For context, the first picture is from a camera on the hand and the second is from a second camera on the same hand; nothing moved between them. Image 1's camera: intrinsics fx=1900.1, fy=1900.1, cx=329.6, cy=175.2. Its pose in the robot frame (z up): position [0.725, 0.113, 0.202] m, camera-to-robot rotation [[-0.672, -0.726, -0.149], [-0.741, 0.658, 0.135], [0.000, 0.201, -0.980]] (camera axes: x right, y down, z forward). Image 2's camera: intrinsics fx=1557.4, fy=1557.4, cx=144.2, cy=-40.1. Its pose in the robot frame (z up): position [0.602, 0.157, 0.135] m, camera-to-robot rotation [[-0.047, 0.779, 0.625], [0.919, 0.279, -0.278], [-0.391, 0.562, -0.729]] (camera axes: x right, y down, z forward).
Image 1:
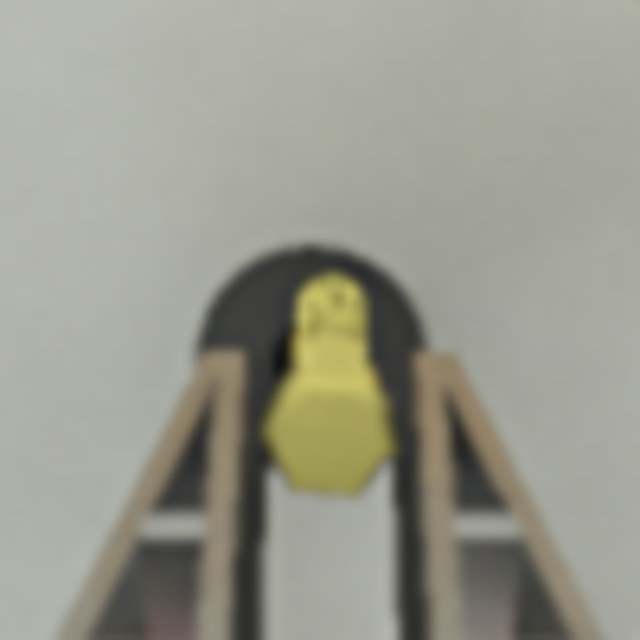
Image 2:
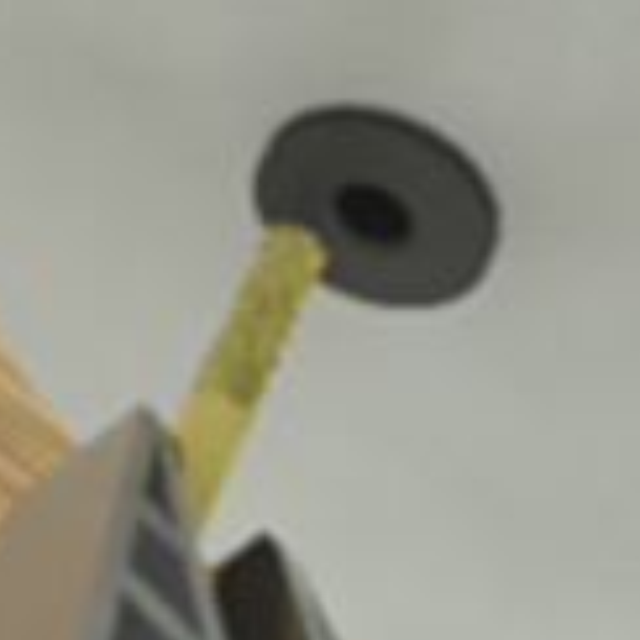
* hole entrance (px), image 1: (311, 365)
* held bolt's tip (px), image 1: (330, 305)
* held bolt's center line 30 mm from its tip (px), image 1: (330, 428)
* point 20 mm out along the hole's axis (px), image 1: (309, 448)
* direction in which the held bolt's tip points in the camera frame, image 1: [0.00, -0.20, 0.98]
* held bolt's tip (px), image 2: (293, 247)
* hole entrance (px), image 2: (369, 219)
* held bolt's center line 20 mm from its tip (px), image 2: (199, 450)
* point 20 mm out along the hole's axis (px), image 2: (285, 421)
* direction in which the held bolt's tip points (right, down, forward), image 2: [0.39, -0.56, 0.73]
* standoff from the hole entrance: 2.4 mm
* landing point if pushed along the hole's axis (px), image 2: (302, 226)
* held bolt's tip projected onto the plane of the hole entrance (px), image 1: (330, 297)
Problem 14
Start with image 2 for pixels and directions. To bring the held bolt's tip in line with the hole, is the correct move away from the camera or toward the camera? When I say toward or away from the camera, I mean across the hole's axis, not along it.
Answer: toward
